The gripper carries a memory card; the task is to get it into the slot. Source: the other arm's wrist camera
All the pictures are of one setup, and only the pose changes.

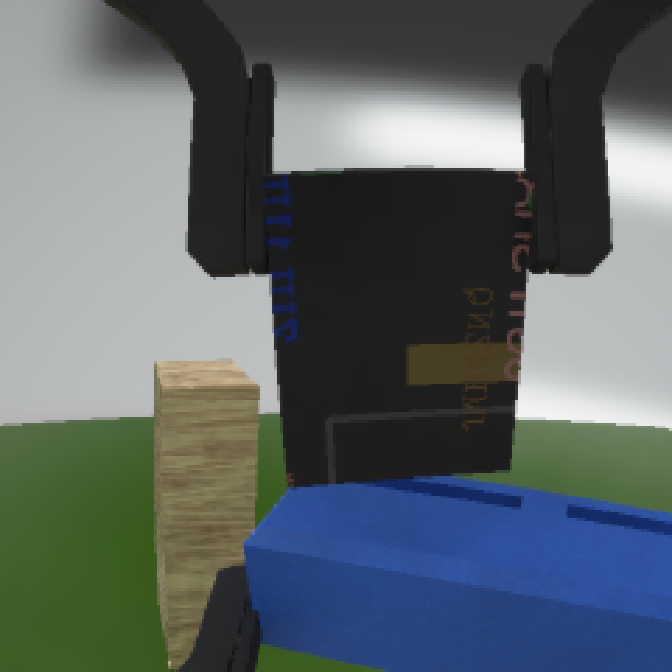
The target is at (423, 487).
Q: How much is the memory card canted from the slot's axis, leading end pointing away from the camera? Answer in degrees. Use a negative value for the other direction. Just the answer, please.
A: 1
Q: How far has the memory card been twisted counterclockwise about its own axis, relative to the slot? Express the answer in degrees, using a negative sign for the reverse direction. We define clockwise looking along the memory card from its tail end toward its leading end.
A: 25
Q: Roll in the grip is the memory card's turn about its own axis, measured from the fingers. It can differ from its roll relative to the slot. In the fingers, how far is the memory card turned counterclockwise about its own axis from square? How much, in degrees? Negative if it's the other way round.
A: 7
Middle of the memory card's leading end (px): (399, 475)

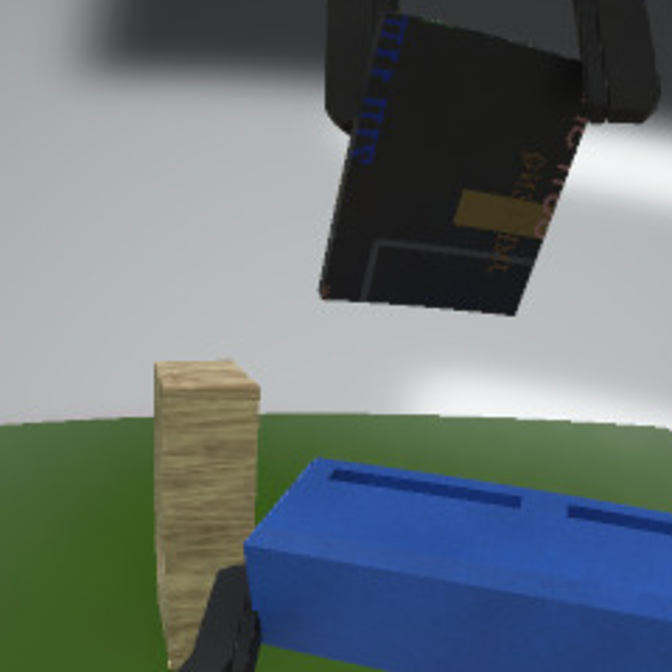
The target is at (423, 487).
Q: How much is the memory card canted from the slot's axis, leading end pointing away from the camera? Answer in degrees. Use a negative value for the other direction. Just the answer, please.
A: 11
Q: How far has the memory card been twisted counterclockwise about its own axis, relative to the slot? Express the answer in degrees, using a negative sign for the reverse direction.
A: 34
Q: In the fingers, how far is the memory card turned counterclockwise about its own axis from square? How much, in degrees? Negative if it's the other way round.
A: 24
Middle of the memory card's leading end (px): (420, 303)

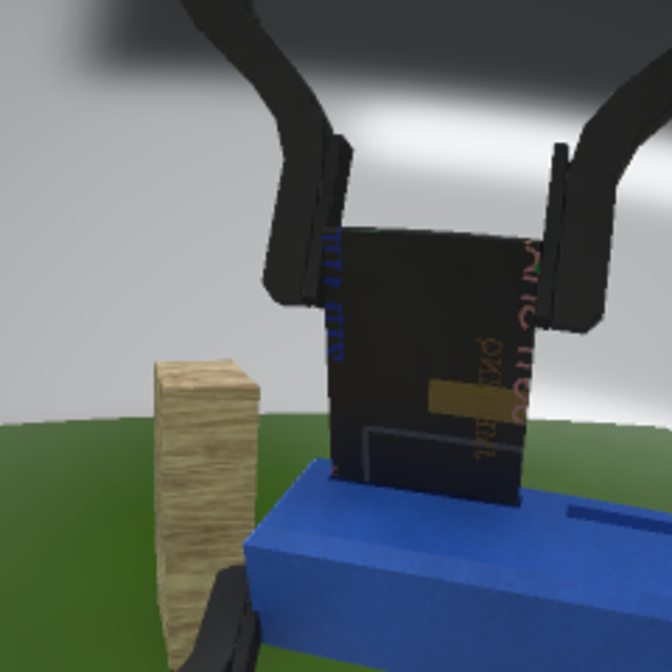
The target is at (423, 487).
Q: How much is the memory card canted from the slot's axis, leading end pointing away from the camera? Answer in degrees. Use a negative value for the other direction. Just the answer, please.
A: 0
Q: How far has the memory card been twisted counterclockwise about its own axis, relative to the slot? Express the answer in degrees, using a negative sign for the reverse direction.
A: 0
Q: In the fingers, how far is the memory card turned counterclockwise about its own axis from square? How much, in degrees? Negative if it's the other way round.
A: 0
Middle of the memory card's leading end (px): (423, 486)

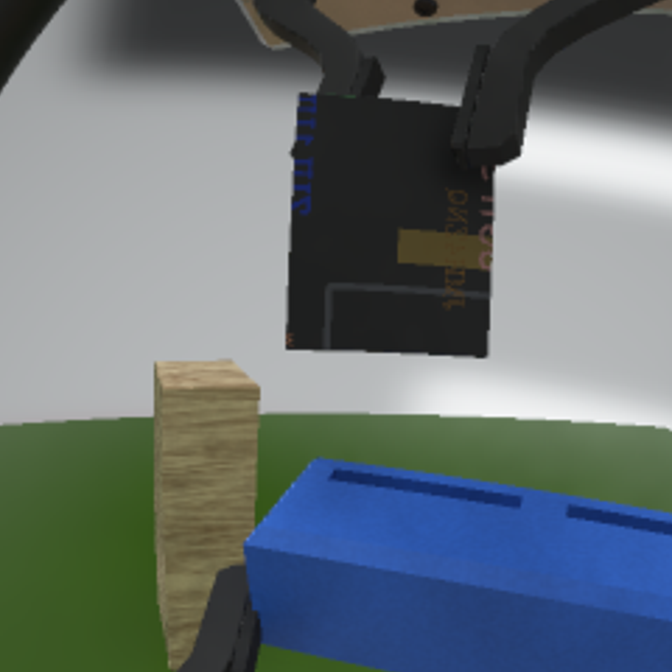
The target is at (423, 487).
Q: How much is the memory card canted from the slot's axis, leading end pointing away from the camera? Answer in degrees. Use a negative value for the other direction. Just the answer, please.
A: -21
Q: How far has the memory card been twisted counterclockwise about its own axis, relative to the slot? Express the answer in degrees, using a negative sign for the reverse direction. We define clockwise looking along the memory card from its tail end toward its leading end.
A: 26
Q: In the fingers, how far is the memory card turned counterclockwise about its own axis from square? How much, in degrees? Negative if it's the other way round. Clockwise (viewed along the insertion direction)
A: 31
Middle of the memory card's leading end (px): (387, 352)

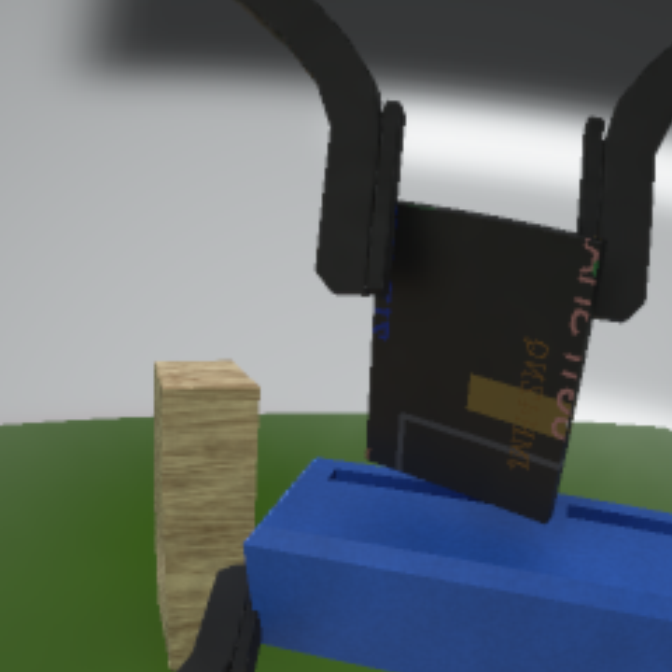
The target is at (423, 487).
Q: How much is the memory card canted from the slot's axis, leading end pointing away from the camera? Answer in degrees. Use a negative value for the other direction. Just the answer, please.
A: 1
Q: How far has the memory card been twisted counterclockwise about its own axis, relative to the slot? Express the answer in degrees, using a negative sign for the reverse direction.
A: -14
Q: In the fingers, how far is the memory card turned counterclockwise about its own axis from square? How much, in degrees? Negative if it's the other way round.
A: -22
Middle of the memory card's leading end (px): (455, 487)

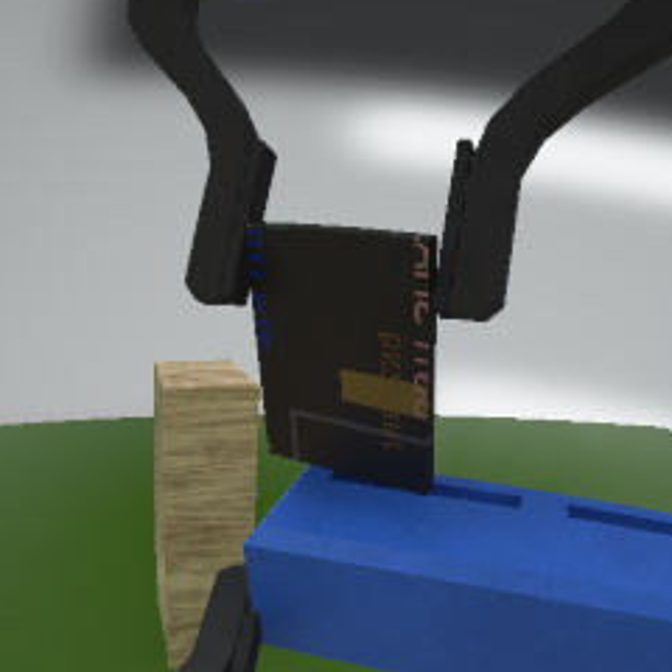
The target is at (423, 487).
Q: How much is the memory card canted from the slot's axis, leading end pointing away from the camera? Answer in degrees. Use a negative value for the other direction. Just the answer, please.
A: 3
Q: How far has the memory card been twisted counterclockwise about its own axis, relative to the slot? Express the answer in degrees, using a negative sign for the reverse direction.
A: -12
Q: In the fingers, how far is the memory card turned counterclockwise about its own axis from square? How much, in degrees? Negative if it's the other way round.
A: -12
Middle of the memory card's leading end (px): (346, 470)

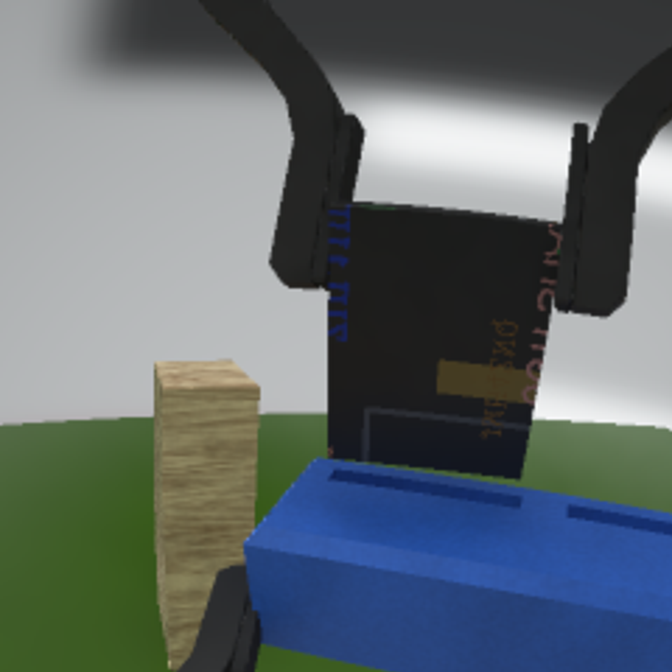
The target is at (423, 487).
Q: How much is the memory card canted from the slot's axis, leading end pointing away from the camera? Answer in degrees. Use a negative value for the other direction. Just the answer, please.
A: 6
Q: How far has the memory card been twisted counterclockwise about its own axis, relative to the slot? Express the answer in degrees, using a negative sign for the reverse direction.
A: 10
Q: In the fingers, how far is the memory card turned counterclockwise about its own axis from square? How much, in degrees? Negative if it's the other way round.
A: 10
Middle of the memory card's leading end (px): (424, 464)
